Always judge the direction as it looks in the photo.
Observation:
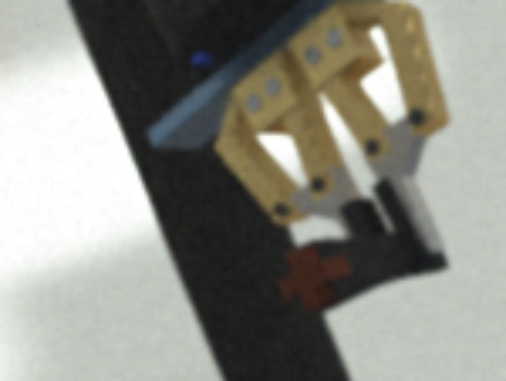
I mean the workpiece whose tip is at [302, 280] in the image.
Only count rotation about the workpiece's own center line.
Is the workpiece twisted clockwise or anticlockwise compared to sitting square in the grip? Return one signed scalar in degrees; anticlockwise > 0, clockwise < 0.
-7
